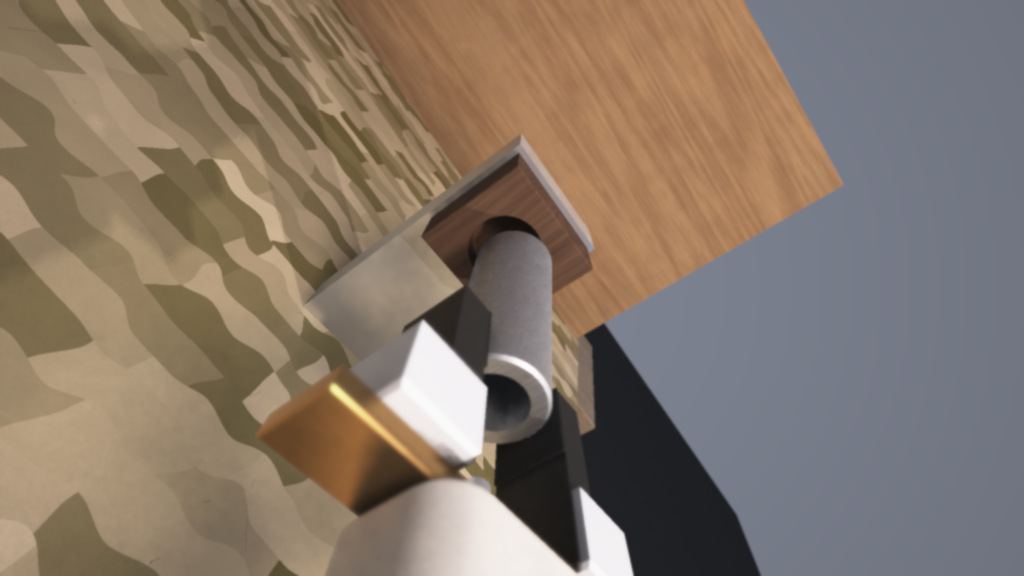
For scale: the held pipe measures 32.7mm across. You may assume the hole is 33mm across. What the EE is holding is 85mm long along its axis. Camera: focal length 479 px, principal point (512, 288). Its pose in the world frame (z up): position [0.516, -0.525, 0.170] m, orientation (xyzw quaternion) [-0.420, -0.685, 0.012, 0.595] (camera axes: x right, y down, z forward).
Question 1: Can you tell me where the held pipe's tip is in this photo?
(514, 266)
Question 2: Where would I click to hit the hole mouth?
(505, 251)
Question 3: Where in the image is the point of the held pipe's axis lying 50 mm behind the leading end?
(503, 331)
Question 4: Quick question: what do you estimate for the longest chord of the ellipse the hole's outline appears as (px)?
74 px
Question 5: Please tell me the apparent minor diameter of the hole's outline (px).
68 px
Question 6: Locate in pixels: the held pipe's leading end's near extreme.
(517, 230)
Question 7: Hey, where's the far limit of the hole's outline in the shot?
(502, 284)
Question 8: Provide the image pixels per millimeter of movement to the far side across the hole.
2.1
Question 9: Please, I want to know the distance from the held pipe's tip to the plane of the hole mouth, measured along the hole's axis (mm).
8.3 mm
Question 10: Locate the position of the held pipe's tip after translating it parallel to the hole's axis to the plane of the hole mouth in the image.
(514, 258)
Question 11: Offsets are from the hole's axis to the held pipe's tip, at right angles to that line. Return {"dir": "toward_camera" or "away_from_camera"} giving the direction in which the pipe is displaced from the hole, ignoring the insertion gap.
{"dir": "away_from_camera"}
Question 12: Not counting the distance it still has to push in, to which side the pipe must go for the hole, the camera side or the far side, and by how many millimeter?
To the camera side, 3.0 mm.
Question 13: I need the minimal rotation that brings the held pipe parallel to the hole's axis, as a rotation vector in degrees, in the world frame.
[0, -3, 0]
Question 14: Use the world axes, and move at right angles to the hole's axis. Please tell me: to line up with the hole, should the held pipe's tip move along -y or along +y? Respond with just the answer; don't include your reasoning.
-y
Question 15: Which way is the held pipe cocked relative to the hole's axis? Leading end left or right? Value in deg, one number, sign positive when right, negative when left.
2
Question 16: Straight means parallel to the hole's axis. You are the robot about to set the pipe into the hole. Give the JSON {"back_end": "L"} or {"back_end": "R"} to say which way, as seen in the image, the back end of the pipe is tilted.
{"back_end": "L"}
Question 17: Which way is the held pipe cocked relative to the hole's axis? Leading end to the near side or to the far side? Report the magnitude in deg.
near side, 2°
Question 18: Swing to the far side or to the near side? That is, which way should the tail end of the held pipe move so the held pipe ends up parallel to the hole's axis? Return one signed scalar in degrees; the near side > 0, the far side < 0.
2
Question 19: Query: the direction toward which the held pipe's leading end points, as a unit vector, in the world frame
[-0.99, 0.15, 0.06]
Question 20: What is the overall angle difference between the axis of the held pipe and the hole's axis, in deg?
3°
